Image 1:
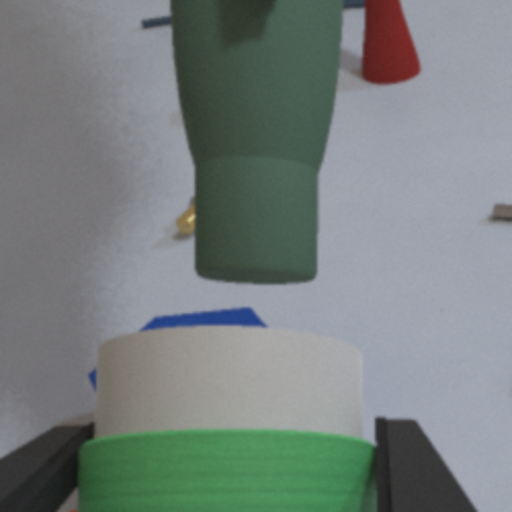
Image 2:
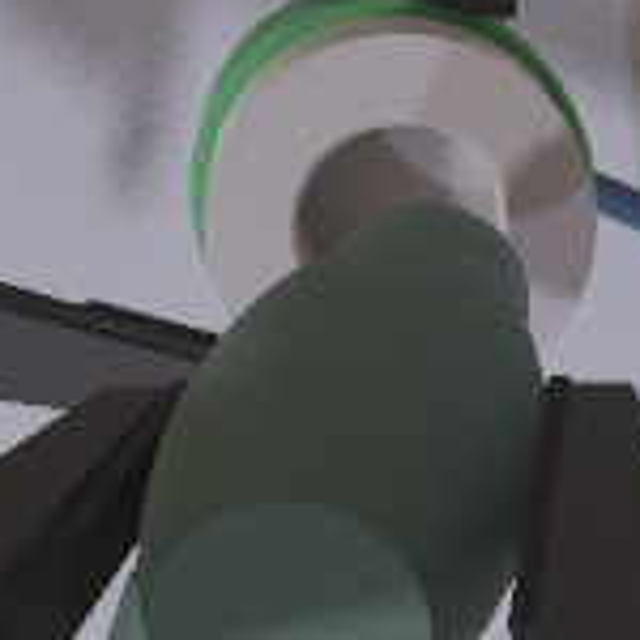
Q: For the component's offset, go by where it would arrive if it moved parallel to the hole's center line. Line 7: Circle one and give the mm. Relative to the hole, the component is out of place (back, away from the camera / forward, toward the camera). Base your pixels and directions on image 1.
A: Back, away from the camera, 1.3 mm
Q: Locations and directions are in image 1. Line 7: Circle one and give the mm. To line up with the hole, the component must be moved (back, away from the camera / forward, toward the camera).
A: Forward, toward the camera, 1.3 mm
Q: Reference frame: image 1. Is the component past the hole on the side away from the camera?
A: Yes
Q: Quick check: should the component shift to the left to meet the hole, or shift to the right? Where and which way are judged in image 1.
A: It should shift to the left.
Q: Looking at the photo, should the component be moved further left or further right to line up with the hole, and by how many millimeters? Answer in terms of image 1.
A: Further left, 2.6 mm
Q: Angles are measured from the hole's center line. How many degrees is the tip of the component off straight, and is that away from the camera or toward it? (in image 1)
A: 9.9°, away from the camera
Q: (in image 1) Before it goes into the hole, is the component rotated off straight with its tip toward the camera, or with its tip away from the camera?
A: It's rotated with its tip away from the camera.
